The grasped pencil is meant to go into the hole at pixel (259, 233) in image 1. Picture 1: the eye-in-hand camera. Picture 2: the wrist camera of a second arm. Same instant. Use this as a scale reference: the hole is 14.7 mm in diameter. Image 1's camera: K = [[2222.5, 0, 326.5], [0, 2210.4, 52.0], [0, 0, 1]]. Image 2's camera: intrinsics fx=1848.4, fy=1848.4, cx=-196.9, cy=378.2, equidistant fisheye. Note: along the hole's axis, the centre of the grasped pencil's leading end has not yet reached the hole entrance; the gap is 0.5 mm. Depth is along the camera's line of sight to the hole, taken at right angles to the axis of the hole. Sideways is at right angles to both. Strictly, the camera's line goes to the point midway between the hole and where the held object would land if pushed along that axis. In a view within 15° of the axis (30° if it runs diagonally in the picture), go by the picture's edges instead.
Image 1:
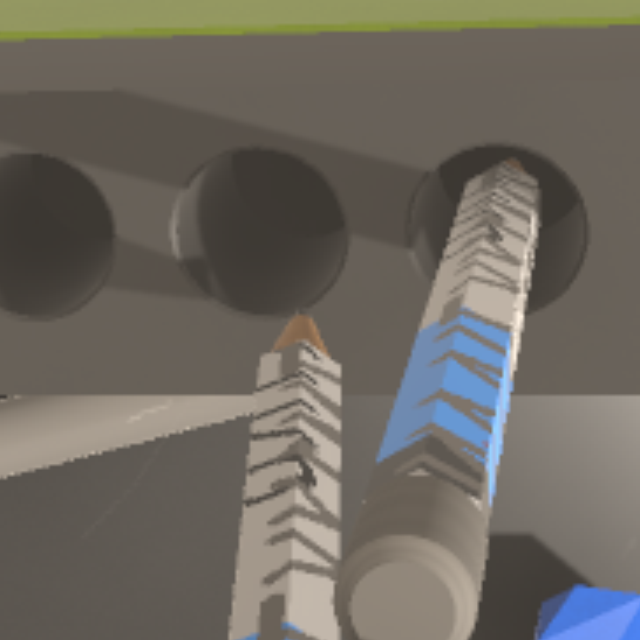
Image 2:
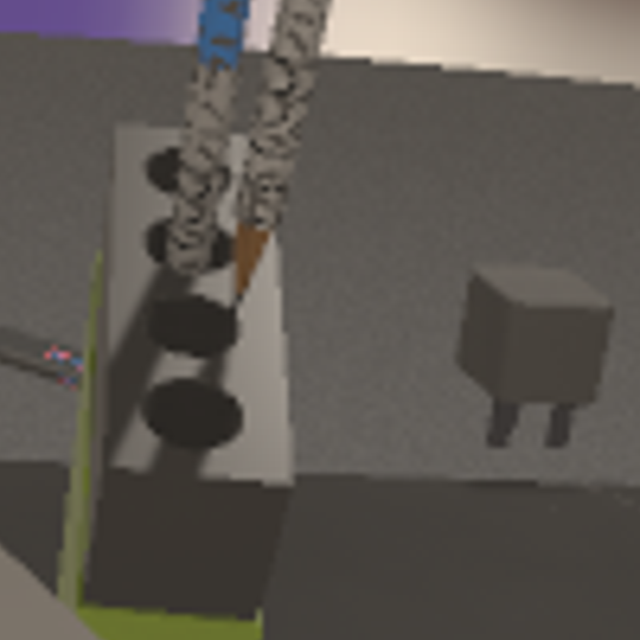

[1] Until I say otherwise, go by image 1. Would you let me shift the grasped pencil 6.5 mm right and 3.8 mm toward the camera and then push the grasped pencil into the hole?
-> Not yet. That move goes the wrong way. Swing the grasped pencil's back end 8° left, pivoting on its leading end. Shift the grasped pencil 6.5 mm left and 3.8 mm toward the camera. Then push it straight in.
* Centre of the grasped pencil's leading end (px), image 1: (302, 310)
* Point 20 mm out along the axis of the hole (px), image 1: (217, 297)
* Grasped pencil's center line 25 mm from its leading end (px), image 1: (295, 423)
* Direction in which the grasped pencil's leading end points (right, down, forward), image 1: [0.01, -0.23, 0.97]
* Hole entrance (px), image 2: (191, 324)
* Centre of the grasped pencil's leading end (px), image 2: (233, 311)
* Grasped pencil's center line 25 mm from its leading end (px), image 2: (267, 171)
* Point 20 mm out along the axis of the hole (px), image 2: (208, 220)
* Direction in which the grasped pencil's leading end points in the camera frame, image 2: [-0.08, 0.81, 0.58]
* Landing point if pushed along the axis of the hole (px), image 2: (233, 314)
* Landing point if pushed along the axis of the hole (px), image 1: (303, 308)
